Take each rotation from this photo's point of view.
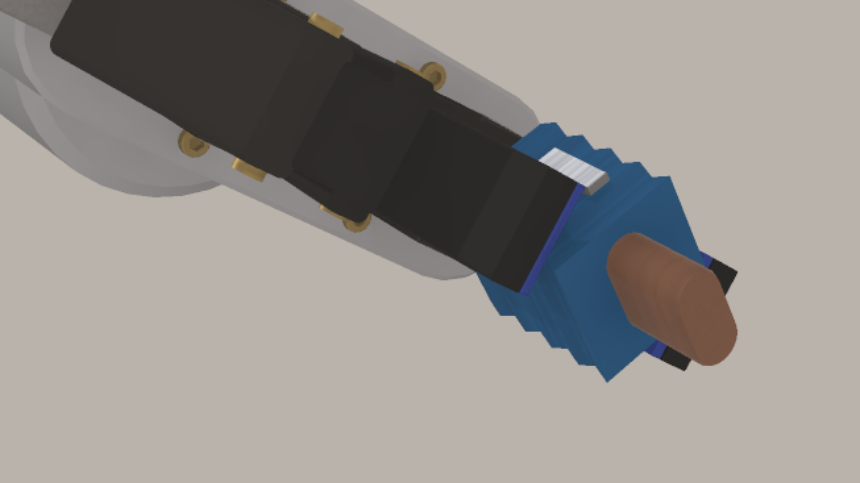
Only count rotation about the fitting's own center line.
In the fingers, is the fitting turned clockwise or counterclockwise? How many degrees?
30° clockwise
